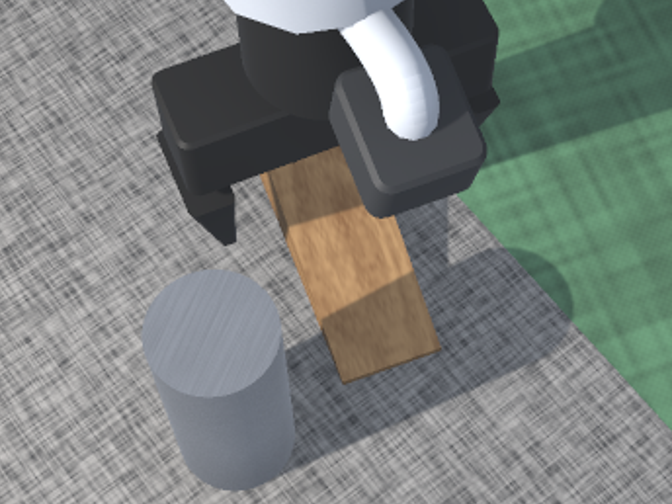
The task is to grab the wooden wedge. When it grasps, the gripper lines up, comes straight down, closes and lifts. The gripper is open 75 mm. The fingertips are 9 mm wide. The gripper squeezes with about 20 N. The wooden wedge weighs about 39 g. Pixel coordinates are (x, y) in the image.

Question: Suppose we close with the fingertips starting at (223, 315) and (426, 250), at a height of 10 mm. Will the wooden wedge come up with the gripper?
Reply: Yes
